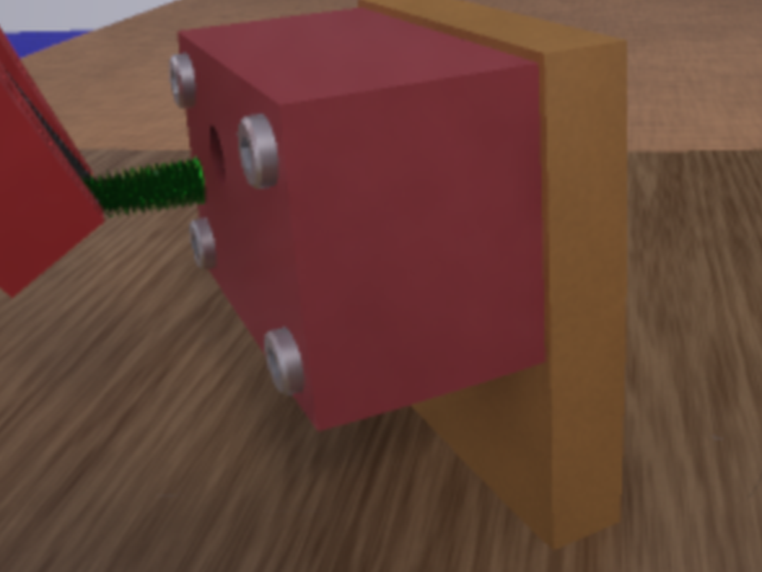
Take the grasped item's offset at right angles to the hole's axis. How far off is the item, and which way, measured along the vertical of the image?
3 mm toward the bottom

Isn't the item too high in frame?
No

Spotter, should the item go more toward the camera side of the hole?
Yes
